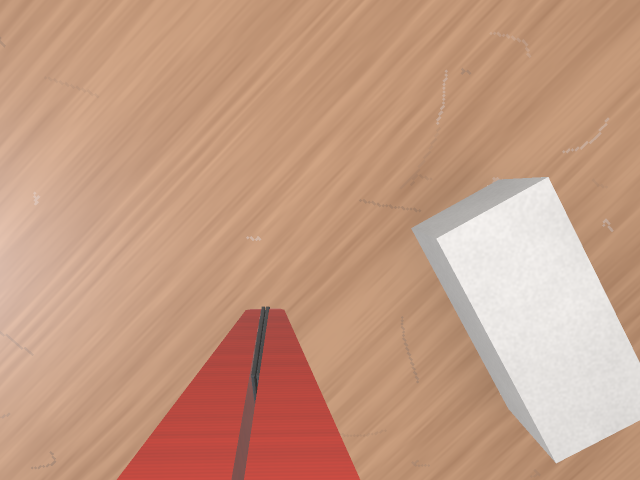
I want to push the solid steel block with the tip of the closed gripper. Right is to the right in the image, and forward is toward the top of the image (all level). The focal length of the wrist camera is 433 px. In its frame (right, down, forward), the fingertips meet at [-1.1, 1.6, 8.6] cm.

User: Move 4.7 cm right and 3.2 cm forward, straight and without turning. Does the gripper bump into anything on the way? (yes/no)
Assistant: yes

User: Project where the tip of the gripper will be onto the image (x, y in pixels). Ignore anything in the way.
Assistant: [509, 154]
